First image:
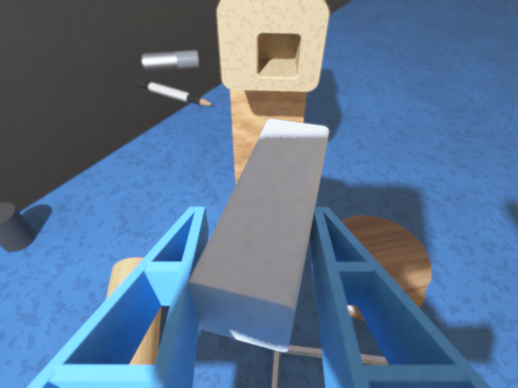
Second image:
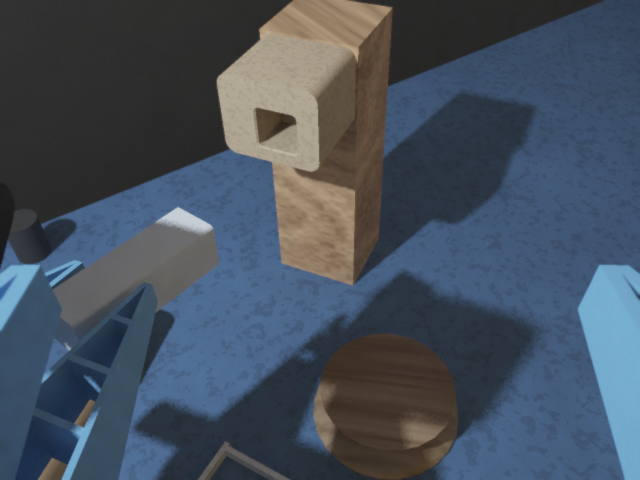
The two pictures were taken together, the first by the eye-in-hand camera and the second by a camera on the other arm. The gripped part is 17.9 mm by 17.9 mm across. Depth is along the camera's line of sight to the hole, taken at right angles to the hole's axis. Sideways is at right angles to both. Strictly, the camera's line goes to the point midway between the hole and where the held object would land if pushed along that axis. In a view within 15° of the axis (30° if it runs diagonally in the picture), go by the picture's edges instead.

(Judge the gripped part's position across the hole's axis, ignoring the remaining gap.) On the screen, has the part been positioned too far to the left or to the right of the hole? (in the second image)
It has been positioned too far to the right.

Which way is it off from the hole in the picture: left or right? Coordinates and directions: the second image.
Right

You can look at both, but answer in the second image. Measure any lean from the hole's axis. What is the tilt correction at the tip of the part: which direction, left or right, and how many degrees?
Left, 12°

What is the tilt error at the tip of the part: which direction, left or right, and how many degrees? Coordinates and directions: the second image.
Right, 12°

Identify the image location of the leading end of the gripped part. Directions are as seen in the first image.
(294, 149)

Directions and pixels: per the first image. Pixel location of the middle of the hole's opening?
(278, 57)

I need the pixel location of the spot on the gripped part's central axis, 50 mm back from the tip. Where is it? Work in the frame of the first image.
(246, 300)

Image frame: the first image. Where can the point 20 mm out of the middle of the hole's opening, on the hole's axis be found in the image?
(279, 77)

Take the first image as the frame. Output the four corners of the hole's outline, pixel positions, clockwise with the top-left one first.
(257, 34), (301, 35), (297, 77), (257, 77)

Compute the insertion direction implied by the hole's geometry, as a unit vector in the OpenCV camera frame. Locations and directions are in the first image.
[0.03, -0.71, 0.70]

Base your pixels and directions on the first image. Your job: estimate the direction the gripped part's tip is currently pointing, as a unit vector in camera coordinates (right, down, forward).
[0.26, -0.66, 0.71]

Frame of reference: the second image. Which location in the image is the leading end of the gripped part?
(197, 236)

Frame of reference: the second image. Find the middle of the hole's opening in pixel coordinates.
(276, 132)

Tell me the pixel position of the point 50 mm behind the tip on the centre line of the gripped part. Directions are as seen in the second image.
(73, 325)

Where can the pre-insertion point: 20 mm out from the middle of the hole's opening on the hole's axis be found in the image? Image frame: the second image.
(252, 158)

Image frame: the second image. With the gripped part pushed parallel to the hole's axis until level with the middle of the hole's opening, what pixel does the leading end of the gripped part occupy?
(284, 136)

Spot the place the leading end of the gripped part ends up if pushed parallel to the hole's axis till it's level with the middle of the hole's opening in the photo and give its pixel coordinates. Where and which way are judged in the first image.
(286, 59)

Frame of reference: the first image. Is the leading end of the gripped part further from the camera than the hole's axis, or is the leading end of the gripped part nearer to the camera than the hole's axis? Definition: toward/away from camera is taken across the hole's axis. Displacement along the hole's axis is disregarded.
further

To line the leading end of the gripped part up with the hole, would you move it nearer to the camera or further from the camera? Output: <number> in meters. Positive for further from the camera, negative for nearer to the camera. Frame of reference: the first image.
-0.0014
